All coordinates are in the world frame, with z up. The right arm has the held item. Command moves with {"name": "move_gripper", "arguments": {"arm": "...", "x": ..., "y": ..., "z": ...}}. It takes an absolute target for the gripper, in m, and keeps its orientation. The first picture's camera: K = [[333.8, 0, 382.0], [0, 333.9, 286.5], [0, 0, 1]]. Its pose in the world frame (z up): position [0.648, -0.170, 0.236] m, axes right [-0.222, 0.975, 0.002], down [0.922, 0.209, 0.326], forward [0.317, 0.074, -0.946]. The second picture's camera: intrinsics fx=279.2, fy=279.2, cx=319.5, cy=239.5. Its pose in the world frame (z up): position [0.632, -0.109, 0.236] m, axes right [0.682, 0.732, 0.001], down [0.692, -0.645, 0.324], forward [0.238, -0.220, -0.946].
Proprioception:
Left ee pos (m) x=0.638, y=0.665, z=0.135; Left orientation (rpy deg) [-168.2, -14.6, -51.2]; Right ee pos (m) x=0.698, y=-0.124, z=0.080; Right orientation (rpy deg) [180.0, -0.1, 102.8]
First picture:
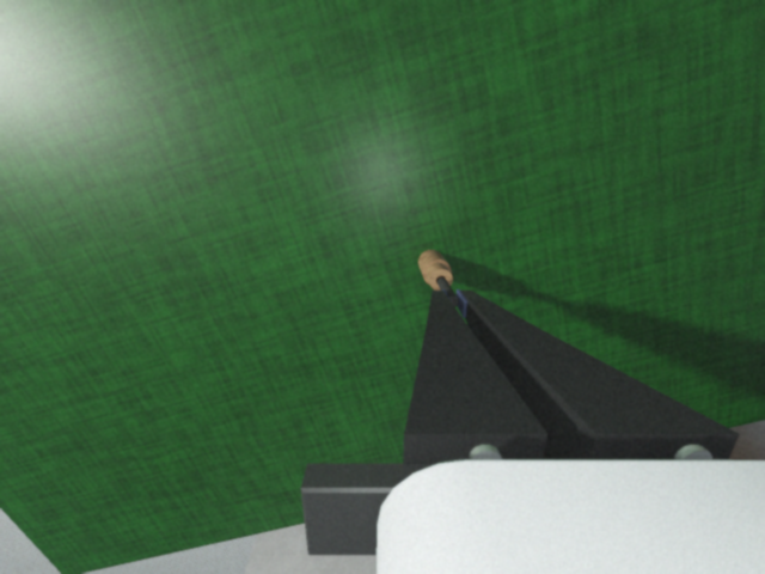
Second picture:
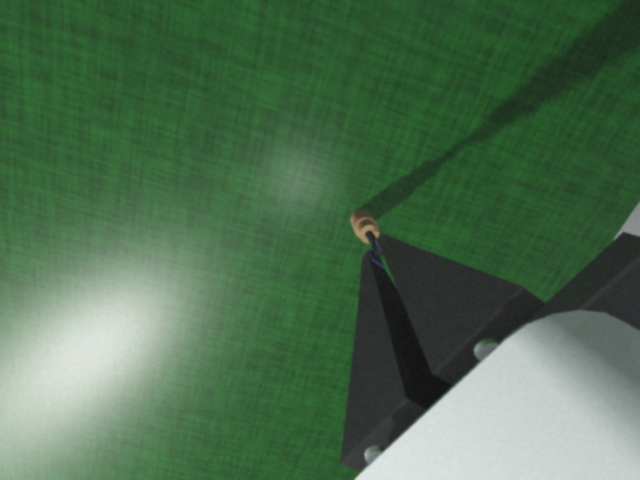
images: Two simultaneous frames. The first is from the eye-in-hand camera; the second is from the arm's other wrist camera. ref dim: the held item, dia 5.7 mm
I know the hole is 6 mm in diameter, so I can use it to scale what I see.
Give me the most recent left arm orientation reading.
[-168.2, -14.6, -51.2]
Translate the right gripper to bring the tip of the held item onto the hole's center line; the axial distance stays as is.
{"name": "move_gripper", "arguments": {"arm": "right", "x": 0.698, "y": -0.124, "z": 0.080}}
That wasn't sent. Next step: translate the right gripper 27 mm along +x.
{"name": "move_gripper", "arguments": {"arm": "right", "x": 0.725, "y": -0.124, "z": 0.080}}
